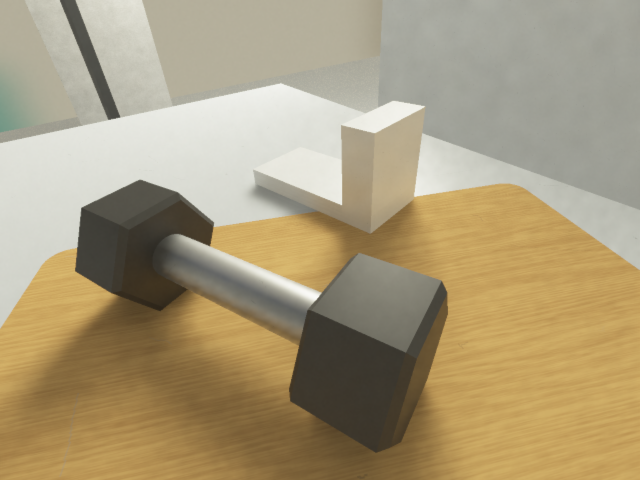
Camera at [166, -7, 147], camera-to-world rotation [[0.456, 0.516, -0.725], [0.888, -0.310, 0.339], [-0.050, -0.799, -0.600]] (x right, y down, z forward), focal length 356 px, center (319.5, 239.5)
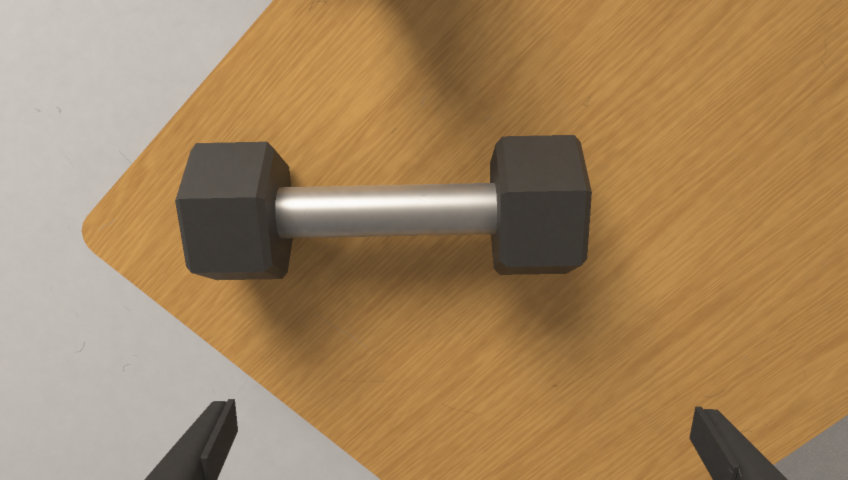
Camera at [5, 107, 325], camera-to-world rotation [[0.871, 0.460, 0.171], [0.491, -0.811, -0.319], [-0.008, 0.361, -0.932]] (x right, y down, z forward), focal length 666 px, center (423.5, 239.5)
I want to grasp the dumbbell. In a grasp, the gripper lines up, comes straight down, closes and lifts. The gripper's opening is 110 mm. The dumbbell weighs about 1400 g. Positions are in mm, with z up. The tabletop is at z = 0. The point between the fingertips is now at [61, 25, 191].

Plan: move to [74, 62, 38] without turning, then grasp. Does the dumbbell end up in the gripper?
No.

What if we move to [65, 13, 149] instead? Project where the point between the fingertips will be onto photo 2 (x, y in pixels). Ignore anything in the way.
[447, 371]

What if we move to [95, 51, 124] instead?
[582, 281]
